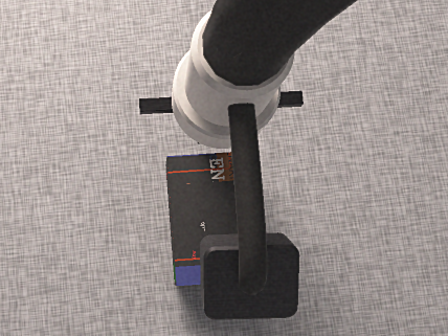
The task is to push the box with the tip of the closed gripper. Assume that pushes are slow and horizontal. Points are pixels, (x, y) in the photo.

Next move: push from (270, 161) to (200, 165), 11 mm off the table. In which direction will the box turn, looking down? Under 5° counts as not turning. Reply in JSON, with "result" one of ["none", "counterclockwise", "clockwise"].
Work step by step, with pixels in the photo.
In the photo, it goes mostly left.
The center of mass is at (212, 219).
The push's line passes above the center of mass.
Pushing left, above the center of mass, turns it counterclockwise.
Answer: {"result": "counterclockwise"}
